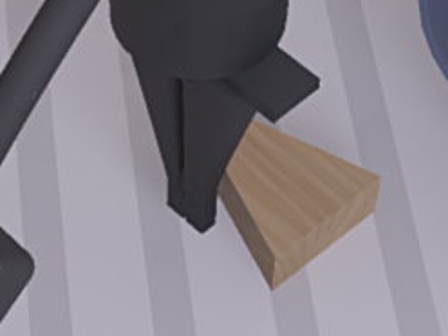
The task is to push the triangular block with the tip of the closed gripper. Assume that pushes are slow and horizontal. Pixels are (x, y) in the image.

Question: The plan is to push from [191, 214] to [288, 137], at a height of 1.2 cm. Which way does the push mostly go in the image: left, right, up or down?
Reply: right

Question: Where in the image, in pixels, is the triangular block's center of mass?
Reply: [275, 188]

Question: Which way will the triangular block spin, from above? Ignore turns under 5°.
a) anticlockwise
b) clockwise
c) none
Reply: b
